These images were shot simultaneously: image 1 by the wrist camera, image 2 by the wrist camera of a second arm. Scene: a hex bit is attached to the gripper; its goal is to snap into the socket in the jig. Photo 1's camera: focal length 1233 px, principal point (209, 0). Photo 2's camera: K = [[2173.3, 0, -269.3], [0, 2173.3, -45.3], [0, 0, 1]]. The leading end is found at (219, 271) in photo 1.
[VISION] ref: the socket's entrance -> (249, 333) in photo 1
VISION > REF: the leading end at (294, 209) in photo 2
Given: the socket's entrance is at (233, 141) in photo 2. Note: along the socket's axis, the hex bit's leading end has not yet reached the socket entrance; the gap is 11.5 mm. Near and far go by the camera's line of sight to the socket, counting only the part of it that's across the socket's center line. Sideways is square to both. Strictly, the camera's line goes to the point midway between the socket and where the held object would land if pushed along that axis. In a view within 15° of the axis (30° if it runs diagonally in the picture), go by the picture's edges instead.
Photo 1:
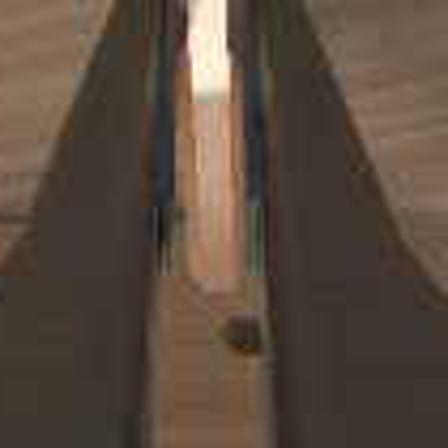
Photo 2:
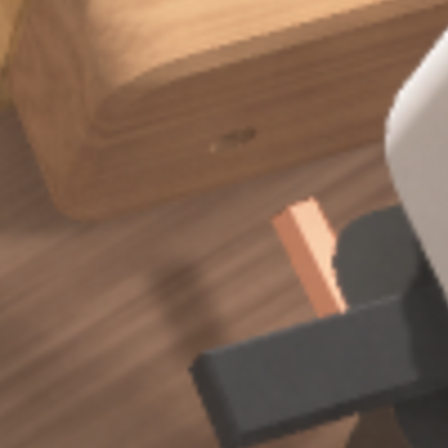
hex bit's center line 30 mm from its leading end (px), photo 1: (210, 77)
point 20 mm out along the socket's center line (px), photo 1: (252, 221)
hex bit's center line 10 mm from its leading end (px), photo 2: (327, 276)
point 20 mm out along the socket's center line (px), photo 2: (293, 274)
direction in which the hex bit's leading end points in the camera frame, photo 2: [-0.33, -0.84, 0.44]
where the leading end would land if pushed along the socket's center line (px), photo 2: (259, 133)
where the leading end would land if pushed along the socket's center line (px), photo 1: (218, 334)
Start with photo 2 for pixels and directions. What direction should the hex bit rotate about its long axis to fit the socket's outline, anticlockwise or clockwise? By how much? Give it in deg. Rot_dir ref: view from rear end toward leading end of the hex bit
anticlockwise, 1.2 degrees
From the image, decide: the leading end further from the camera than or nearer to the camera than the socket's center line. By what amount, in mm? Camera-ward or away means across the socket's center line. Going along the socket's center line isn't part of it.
further, 1.4 mm
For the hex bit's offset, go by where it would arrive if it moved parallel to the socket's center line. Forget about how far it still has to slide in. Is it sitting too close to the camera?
No
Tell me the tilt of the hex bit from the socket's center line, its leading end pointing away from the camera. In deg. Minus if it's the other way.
-0.8
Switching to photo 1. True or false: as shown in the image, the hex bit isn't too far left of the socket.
False
